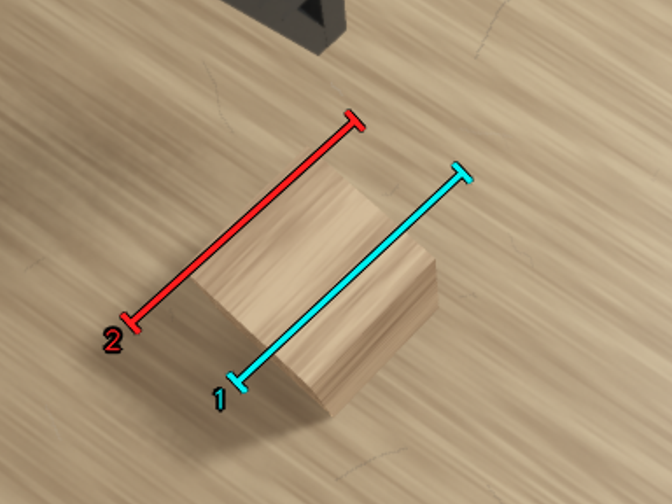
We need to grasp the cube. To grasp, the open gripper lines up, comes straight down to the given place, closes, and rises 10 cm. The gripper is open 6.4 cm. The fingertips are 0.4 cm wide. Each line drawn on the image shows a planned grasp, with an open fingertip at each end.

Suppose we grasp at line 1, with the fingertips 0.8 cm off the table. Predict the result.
It's held firmly, and lifts cleanly.
